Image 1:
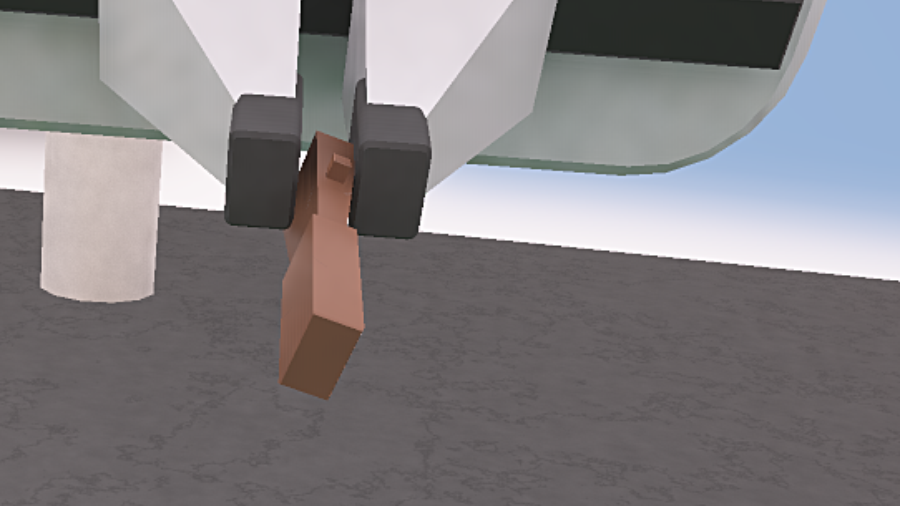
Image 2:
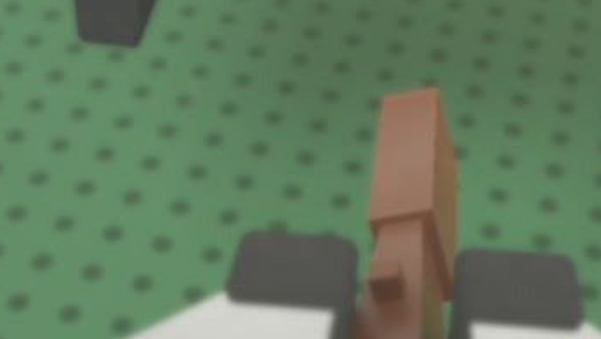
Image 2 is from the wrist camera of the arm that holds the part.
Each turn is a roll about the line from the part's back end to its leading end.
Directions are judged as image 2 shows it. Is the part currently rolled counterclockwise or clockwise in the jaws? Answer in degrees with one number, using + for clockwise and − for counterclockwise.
-17

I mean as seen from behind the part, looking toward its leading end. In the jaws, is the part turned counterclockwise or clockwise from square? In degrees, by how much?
counterclockwise, 17 degrees

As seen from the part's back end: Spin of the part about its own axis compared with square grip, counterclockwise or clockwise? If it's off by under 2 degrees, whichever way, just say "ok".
counterclockwise
